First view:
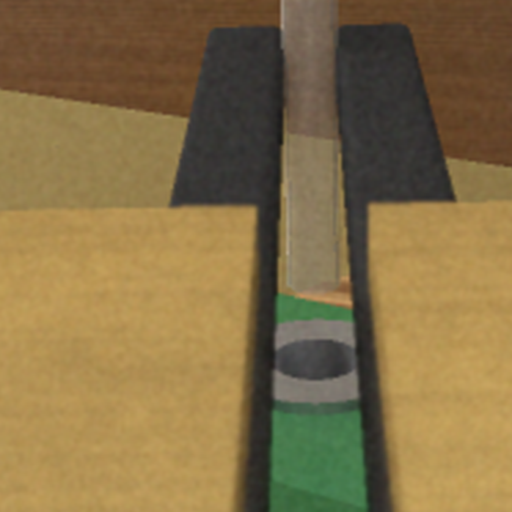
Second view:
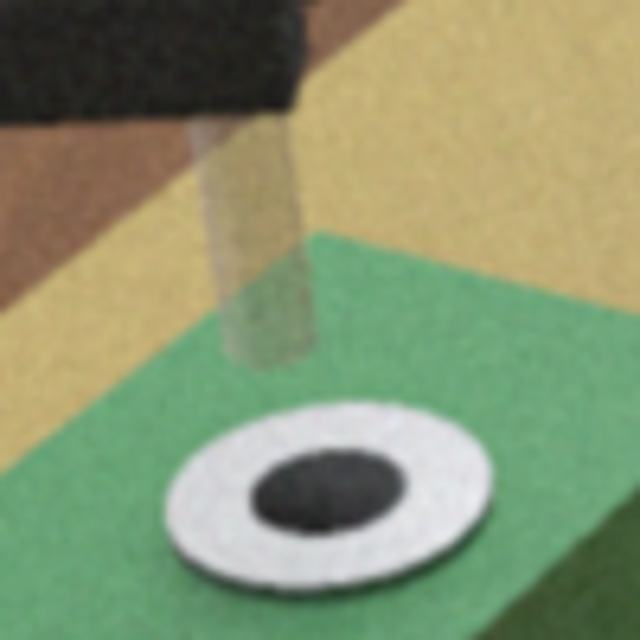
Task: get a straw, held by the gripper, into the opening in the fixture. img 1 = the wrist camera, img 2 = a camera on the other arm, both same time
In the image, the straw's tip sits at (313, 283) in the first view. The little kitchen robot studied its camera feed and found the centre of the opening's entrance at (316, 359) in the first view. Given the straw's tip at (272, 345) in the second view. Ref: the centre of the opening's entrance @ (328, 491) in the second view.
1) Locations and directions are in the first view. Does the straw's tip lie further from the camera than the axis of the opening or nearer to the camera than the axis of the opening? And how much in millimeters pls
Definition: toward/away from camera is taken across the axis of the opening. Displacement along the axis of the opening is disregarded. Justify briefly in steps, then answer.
The first view: tip at (313, 283), opening at (316, 359)
The second view: tip at (272, 345), opening at (328, 491)
Let g be the gap along the axis, d the offset away from the first view's camera, and s the offset to the right in the first view
s ≈ -0.1 mm
In the first view it looks 9.6 mm out along the axis: 0.89 g + 0.46 d = 9.6
In the second view it looks -2.5 mm across the axis (right is positive): 0.98 d - 0.19 s = -2.5
Solving: g = 12.1 mm, d = -2.6 mm
Answer: Nearer, 2.6 mm

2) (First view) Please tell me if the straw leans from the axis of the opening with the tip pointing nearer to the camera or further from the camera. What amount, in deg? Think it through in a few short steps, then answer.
If it were straight, the straw would be seen about 66° from end-on
It's seen about 65° from end-on
Its top leans 66 - 65 = 1° nearer to the camera, so its tip points further from the camera
Answer: Further, 1°
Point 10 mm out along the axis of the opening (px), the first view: (314, 290)
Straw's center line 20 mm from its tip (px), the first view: (311, 137)
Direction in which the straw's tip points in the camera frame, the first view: [0.02, 0.95, 0.32]
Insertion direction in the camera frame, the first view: [0.02, 0.95, 0.31]
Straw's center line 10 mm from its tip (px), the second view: (253, 217)
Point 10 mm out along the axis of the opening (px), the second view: (311, 371)
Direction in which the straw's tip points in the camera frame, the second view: [0.11, 0.72, 0.68]
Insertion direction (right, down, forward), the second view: [0.11, 0.72, 0.69]
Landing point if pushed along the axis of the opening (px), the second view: (293, 492)
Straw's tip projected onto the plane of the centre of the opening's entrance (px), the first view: (315, 368)
